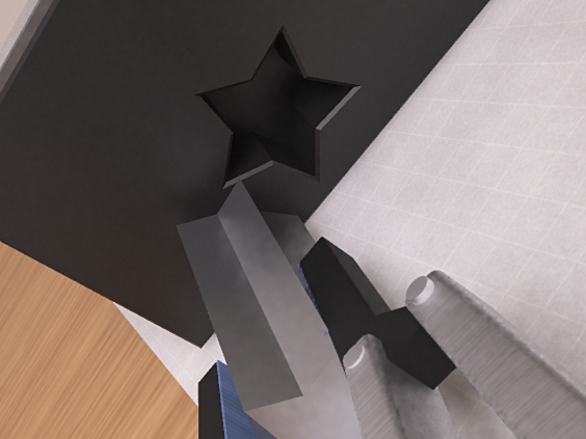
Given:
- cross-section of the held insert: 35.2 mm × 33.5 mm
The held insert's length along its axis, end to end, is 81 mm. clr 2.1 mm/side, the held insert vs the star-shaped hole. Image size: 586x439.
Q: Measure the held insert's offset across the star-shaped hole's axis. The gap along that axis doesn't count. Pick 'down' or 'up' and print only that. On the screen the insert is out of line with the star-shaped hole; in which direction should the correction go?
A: up

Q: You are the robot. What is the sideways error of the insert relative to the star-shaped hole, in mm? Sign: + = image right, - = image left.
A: -11.5 mm

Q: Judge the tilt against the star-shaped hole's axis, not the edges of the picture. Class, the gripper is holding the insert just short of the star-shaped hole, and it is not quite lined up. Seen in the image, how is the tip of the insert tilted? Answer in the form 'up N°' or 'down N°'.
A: up 2°

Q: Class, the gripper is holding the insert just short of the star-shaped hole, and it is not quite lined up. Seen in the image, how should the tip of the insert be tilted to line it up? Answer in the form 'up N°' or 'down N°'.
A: down 2°
